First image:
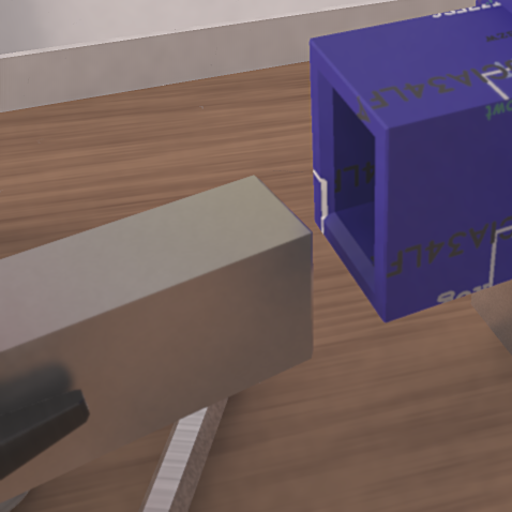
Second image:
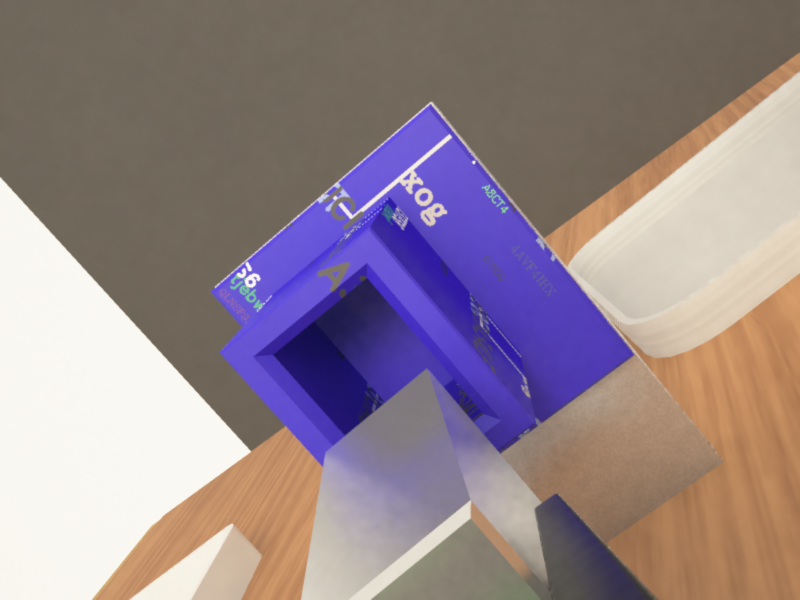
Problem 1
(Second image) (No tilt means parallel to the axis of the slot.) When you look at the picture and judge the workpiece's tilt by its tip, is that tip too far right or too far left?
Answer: The tip is too far left.
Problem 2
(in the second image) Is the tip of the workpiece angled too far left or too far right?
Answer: Too far left
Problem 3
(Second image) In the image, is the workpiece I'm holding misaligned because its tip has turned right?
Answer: No
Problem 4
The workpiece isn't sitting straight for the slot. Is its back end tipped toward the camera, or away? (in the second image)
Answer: Toward
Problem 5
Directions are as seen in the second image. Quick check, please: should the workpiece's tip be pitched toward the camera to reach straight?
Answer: Yes
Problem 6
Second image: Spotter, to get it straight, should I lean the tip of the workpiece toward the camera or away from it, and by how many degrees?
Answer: Toward the camera, 7°
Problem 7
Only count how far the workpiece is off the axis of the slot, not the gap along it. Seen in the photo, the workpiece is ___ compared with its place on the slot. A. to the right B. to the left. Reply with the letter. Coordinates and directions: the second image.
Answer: A
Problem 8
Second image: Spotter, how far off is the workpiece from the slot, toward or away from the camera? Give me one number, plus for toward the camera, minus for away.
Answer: -9 mm
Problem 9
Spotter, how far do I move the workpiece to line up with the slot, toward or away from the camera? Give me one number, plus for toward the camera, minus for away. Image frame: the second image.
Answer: +9 mm
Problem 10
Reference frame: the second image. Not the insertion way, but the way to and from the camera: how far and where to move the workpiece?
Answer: 9 mm closer to the camera
